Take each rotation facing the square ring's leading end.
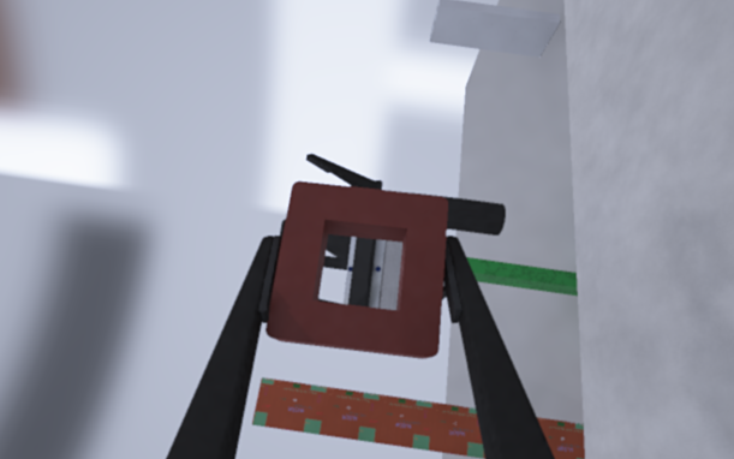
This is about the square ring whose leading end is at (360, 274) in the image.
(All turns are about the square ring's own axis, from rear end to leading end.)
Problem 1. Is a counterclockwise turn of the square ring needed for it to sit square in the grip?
No

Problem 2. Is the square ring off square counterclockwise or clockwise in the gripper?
Counterclockwise
